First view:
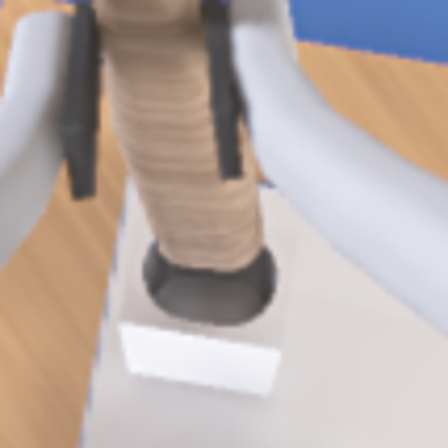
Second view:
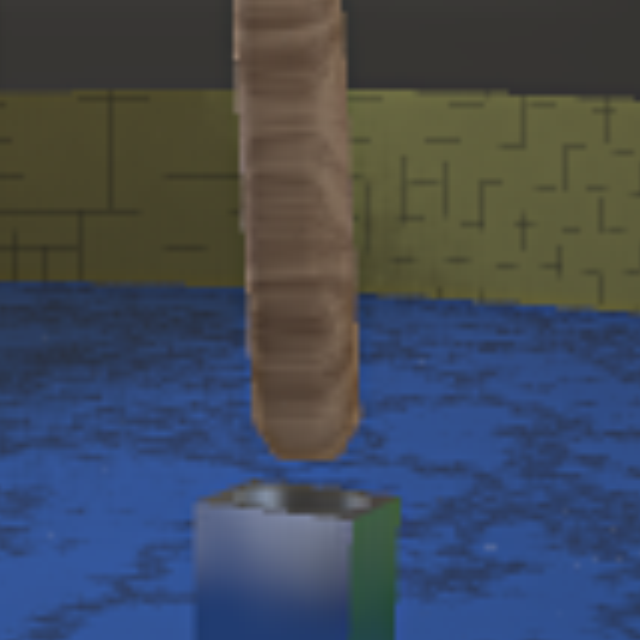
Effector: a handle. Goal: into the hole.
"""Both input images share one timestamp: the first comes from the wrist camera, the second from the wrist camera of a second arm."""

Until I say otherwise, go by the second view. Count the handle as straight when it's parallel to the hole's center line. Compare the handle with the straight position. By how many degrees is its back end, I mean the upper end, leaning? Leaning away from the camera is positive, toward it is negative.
+3°
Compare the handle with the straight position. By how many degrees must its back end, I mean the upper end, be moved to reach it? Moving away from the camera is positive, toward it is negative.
-3°
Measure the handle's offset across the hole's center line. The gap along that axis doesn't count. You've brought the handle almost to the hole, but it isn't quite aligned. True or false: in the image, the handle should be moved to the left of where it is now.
True
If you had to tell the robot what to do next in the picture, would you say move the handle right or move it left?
I'd say move it left.
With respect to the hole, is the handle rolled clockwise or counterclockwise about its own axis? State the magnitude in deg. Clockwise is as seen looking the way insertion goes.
4° counterclockwise
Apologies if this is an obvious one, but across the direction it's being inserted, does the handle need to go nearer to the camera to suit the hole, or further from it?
nearer
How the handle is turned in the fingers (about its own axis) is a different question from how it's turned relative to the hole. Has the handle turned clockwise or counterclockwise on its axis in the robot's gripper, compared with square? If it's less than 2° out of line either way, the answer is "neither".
clockwise
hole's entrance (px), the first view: (210, 273)
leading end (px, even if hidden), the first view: (211, 239)
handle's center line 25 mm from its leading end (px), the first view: (196, 183)
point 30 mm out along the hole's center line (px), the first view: (211, 222)
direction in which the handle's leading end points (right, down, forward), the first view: [0.09, 0.31, 0.95]
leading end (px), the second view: (308, 457)
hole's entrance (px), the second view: (299, 498)
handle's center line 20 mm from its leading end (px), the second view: (300, 282)
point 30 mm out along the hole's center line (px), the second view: (303, 233)
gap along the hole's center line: 4 mm
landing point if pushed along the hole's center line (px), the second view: (307, 493)
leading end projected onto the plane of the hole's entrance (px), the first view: (211, 245)
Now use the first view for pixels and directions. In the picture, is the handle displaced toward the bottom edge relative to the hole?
No
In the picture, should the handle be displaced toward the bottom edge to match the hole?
Yes
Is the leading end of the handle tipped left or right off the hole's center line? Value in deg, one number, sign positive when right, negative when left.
4
